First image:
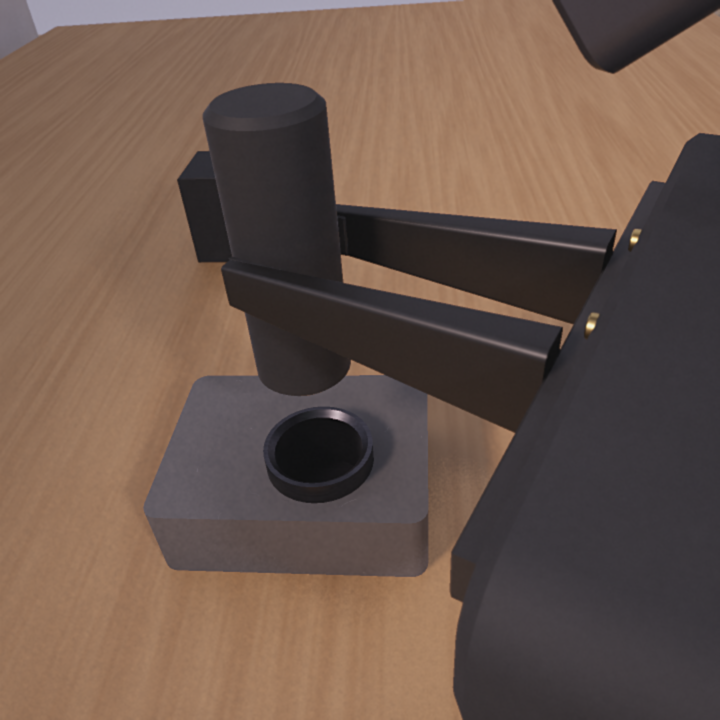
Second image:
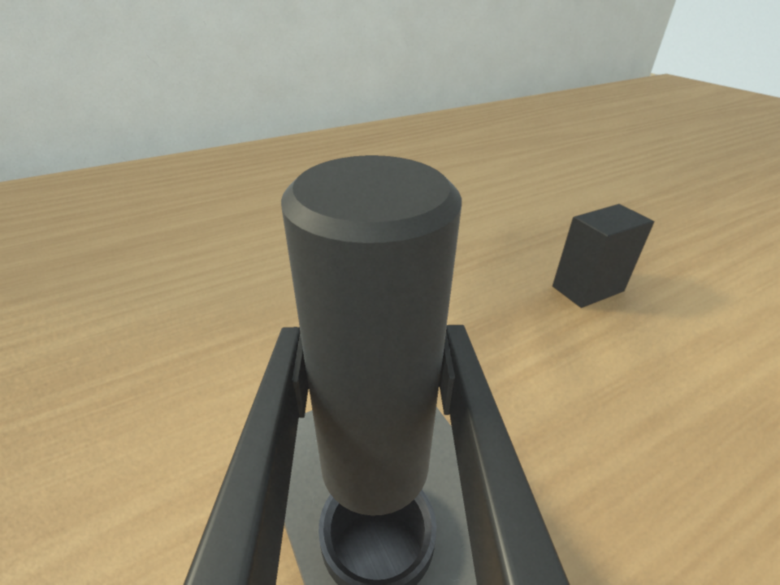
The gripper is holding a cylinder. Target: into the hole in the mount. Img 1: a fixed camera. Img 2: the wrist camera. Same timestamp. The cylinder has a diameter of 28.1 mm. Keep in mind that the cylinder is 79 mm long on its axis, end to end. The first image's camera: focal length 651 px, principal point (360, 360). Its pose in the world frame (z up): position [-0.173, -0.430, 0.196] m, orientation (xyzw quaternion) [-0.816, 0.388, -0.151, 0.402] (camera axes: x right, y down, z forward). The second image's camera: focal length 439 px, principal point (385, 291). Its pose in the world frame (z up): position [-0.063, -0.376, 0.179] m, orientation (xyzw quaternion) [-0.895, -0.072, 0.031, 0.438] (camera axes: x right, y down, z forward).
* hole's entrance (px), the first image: (317, 444)
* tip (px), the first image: (305, 369)
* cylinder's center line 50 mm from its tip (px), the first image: (281, 218)
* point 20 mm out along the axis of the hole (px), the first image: (311, 400)
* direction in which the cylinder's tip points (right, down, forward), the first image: [0.07, 0.77, 0.63]
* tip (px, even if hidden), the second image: (375, 465)
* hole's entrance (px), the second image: (377, 523)
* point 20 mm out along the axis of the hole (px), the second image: (377, 490)
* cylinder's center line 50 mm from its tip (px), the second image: (373, 325)
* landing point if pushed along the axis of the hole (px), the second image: (375, 523)
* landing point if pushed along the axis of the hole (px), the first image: (316, 445)
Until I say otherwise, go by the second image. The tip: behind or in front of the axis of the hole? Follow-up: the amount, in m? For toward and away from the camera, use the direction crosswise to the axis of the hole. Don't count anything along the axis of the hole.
0.0000 m
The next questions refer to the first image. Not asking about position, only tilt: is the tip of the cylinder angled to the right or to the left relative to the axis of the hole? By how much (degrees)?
0 deg
